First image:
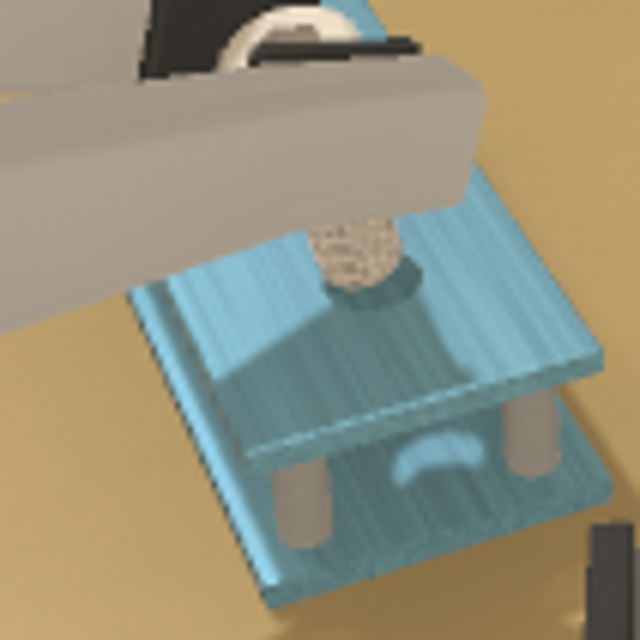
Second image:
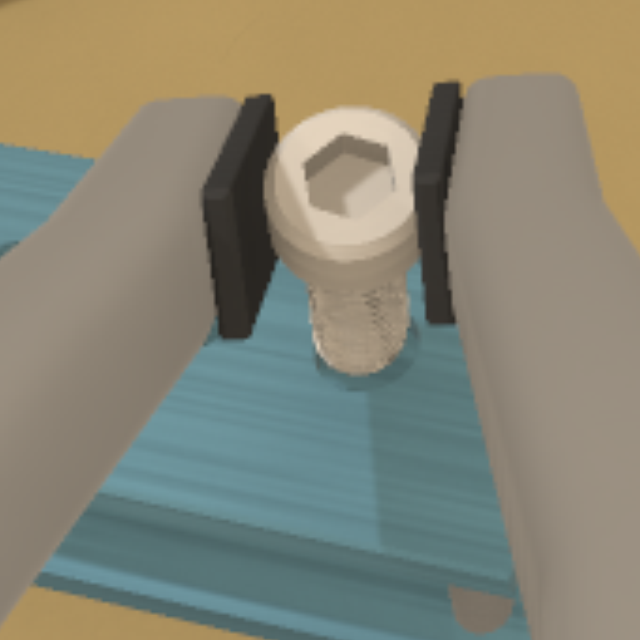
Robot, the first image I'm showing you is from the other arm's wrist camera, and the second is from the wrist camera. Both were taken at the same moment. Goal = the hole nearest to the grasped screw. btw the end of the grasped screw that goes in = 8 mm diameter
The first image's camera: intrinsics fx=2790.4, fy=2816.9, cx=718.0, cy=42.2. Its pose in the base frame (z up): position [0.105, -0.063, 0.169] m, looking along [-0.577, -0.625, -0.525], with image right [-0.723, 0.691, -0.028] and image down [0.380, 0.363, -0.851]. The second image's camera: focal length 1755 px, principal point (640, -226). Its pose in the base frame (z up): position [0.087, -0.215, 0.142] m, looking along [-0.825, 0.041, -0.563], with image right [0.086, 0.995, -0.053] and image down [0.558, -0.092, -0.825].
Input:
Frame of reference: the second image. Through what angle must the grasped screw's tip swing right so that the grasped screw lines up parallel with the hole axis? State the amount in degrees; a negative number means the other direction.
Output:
3
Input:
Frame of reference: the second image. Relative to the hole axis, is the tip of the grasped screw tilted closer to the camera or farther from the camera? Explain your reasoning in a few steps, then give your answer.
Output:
If it were straight, the grasped screw would be seen about 40° from end-on
It's seen about 23° from end-on
Its rear end leans 40 - 23 = 17° closer to the camera, so its tip points farther from the camera
So: Farther
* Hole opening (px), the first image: (373, 280)
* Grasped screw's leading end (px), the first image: (361, 255)
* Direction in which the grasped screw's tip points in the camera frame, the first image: [0.14, 0.67, 0.73]
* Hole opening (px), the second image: (367, 346)
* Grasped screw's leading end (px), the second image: (360, 331)
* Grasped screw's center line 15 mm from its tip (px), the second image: (355, 251)
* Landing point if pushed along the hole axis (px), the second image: (366, 355)
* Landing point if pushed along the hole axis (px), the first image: (364, 284)
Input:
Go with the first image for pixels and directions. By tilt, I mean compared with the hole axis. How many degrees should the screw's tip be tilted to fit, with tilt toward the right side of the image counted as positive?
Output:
-9°
